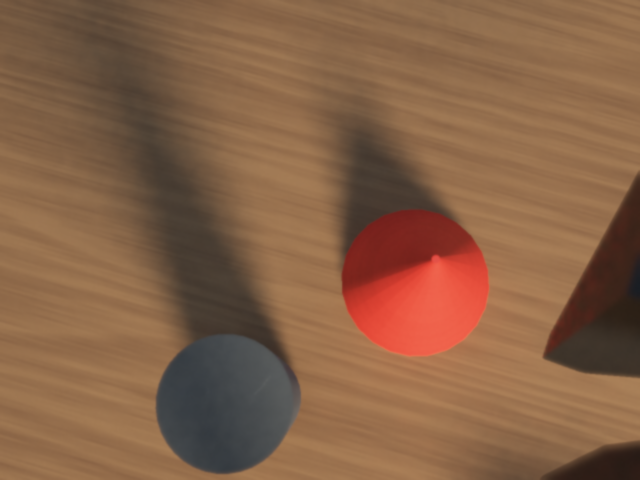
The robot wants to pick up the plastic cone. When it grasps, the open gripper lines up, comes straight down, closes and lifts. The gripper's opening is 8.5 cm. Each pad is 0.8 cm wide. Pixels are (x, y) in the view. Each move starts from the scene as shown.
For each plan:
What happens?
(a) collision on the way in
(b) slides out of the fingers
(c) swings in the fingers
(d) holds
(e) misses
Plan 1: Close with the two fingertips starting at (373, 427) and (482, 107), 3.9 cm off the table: d
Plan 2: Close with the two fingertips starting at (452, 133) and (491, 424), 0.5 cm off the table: b
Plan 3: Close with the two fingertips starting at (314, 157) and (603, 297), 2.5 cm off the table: e
